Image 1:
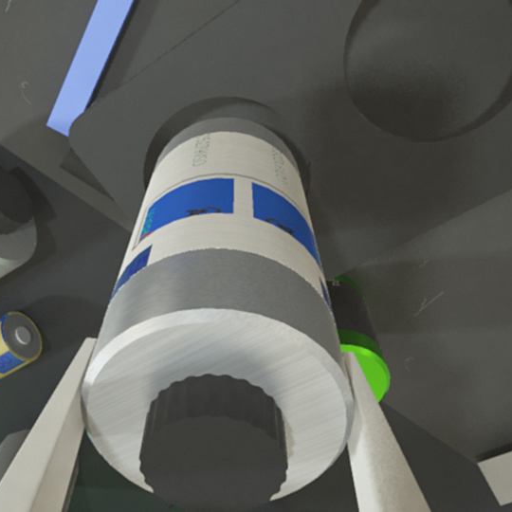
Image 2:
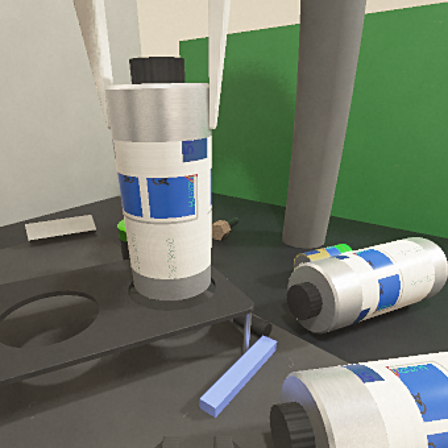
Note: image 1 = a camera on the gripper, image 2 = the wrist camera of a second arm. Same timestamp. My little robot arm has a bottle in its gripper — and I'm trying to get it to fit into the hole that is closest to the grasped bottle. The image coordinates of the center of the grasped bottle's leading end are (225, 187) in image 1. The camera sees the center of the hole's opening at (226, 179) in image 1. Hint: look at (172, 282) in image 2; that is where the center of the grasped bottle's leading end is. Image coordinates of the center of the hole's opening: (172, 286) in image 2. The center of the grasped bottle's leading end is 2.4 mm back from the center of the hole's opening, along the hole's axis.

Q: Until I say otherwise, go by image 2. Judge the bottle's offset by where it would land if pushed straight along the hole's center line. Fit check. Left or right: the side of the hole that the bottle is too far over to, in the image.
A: Right

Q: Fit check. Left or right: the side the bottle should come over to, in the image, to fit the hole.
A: Left

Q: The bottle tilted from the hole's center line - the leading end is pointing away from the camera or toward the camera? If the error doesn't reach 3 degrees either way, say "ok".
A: ok

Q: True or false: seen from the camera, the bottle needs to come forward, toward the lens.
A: True
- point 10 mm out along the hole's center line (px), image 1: (225, 189)
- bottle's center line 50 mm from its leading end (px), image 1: (223, 244)
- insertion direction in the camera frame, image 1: [0.06, -0.51, 0.86]
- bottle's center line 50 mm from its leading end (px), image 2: (168, 223)
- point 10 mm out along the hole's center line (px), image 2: (171, 275)
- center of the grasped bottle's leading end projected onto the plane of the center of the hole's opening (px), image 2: (173, 284)
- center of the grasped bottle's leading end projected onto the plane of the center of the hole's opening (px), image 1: (225, 185)
